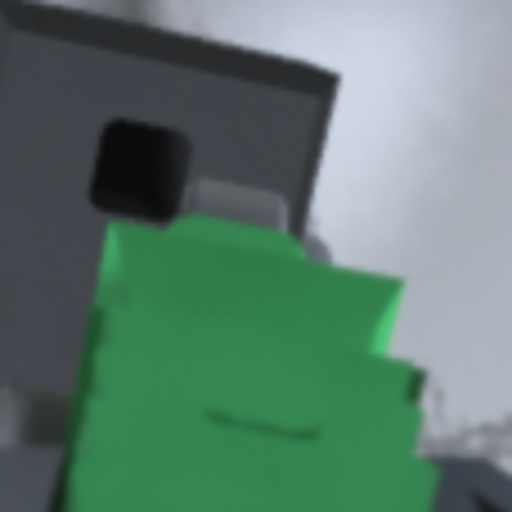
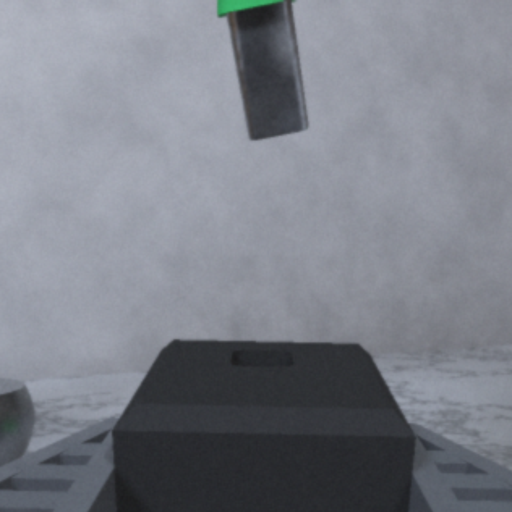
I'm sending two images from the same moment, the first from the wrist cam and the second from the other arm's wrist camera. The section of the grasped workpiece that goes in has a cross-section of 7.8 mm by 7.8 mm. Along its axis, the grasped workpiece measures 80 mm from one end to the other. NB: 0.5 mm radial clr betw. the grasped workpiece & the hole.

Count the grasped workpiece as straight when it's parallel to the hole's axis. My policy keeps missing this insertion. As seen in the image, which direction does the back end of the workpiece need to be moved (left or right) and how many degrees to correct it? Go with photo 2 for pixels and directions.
Right, 11 degrees
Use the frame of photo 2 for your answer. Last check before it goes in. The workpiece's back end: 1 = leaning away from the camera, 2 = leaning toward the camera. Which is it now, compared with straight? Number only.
2
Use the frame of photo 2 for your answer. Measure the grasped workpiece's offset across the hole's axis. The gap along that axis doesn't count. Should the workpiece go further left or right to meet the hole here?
left
